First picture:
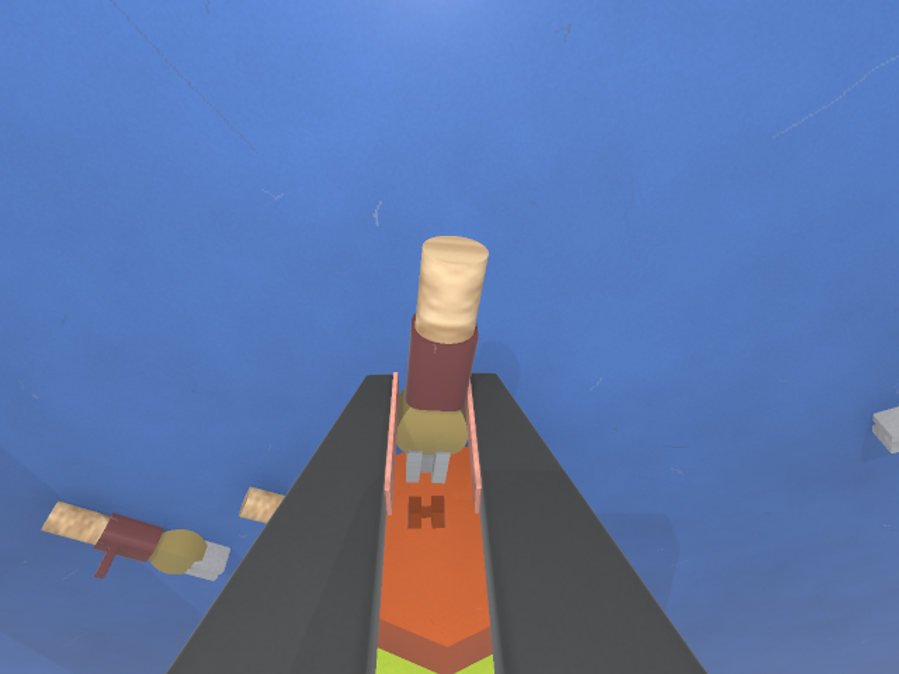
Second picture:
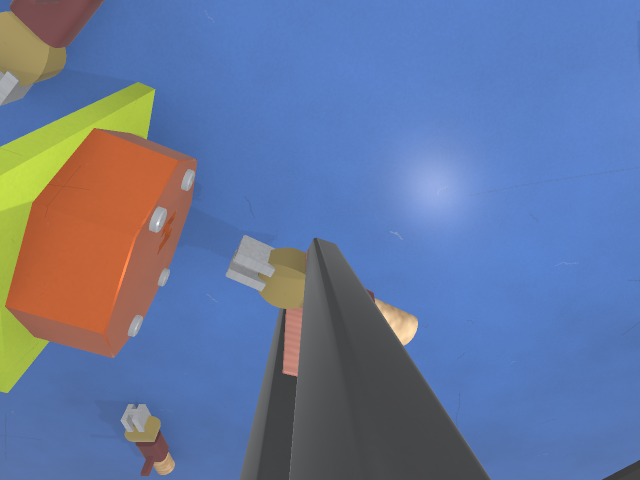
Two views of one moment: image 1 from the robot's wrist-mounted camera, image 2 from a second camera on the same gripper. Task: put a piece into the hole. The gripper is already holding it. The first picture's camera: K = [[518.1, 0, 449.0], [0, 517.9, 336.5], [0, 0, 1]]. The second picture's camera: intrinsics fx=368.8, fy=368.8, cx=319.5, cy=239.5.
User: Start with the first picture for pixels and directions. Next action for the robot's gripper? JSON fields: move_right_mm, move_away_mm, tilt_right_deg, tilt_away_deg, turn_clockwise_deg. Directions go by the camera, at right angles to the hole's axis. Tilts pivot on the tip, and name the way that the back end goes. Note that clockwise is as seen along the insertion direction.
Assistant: {"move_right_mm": 0.0, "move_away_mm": -0.1, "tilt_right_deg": -6, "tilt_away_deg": 0, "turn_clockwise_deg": 0}
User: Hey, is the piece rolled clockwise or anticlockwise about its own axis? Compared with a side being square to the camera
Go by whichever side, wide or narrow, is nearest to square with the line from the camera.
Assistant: Anticlockwise
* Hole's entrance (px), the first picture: [426, 511]
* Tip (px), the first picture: [425, 467]
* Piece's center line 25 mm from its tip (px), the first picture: [435, 396]
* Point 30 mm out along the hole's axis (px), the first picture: [424, 439]
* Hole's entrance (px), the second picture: [167, 231]
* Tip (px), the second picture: [234, 254]
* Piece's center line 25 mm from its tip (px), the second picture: [310, 288]
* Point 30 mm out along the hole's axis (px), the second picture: [269, 267]
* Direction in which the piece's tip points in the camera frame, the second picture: [-0.87, -0.42, -0.25]
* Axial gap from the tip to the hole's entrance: 19 mm
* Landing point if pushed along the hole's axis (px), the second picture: [167, 231]
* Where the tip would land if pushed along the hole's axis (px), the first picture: [426, 511]
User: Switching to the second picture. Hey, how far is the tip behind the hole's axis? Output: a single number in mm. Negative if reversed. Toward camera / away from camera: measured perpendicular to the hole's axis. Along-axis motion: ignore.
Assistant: 0
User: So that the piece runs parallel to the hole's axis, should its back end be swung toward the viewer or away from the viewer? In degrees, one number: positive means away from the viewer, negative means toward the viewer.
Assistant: -4
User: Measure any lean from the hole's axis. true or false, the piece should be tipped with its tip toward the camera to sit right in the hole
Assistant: false
